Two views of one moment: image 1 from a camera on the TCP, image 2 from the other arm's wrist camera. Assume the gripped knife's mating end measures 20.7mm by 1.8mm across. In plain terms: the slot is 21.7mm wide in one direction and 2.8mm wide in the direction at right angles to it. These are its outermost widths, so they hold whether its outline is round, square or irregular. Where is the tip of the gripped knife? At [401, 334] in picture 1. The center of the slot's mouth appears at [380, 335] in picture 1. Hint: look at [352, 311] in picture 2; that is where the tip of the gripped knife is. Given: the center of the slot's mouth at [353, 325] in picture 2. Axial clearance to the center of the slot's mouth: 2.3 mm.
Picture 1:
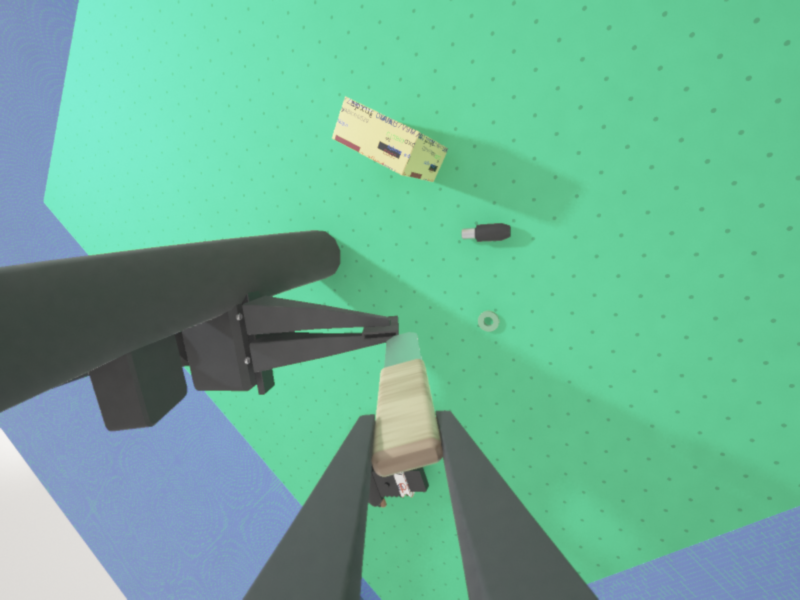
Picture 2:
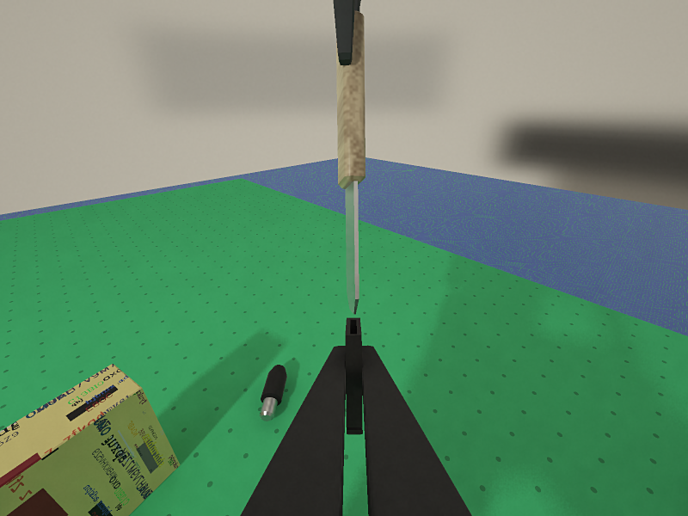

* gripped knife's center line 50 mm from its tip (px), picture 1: [402, 363]
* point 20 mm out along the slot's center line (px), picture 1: [379, 345]
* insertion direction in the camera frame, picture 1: [-0.03, -0.21, 0.98]
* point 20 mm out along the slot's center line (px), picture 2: [352, 278]
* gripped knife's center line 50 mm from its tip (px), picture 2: [351, 204]
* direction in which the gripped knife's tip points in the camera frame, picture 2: [0.01, 1.00, 0.06]
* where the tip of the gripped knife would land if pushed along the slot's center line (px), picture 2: [352, 316]
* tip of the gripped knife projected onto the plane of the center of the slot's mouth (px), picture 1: [401, 333]
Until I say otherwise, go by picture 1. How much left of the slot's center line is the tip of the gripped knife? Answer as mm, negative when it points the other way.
-14.4
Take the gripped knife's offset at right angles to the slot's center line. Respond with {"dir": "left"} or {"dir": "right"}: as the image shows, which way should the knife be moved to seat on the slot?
{"dir": "left"}
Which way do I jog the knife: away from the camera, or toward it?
away
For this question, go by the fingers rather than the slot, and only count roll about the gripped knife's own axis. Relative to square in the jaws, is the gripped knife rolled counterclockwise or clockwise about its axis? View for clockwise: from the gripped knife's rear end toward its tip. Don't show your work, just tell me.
counterclockwise
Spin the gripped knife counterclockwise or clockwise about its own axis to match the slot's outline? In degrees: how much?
clockwise, 11 degrees
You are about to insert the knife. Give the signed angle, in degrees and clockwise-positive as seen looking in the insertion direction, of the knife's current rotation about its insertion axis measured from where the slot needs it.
-11°
